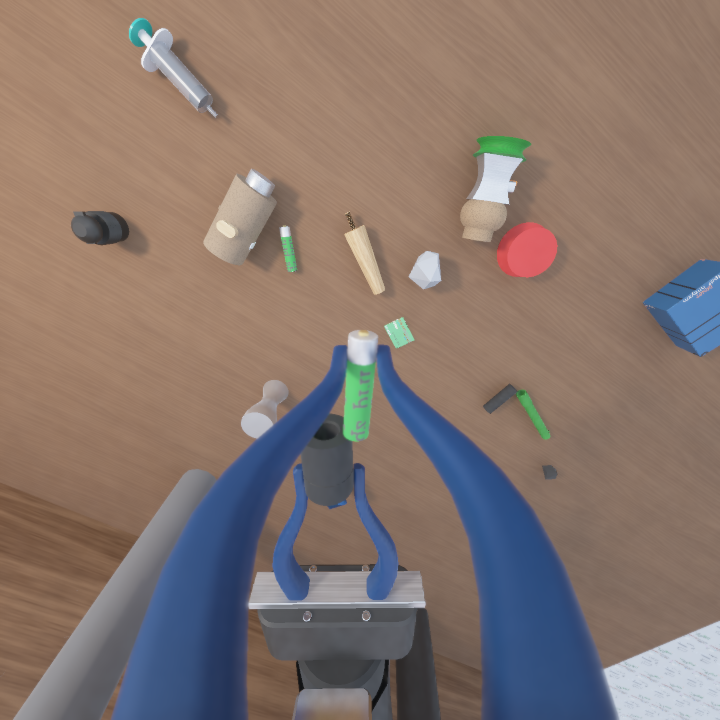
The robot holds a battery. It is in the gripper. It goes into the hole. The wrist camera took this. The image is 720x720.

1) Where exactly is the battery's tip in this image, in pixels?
(356, 433)
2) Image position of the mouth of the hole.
(325, 430)
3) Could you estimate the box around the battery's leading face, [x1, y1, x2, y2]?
[343, 425, 368, 441]
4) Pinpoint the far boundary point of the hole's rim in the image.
(325, 421)
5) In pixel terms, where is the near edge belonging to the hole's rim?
(325, 438)
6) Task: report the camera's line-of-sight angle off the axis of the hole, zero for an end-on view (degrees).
50
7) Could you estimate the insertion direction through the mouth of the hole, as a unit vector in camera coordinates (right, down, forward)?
[0.01, 0.89, 0.45]
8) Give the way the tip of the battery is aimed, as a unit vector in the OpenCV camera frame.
[-0.07, 0.89, 0.44]
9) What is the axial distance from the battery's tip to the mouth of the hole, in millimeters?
0.5
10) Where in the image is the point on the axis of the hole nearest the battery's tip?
(325, 429)
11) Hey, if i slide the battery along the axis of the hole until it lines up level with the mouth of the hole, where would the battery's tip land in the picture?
(356, 434)
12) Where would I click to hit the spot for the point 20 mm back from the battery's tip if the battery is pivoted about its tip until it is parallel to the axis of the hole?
(355, 392)
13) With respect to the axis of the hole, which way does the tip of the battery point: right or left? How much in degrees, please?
4 deg left
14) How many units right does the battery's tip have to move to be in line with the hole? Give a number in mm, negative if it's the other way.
-12.7
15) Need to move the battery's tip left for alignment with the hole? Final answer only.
yes
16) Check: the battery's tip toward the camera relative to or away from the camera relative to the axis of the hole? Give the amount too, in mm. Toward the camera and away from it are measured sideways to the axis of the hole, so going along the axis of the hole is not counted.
4.0 mm toward
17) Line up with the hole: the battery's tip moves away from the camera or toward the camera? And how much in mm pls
4.0 mm away
